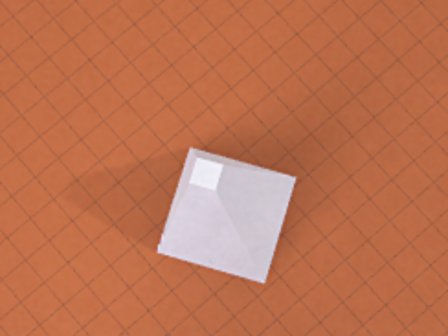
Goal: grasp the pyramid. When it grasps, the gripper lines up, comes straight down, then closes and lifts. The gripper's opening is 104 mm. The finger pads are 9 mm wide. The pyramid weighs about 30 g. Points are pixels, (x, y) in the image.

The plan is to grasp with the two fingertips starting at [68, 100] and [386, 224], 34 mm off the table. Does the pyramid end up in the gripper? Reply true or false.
true
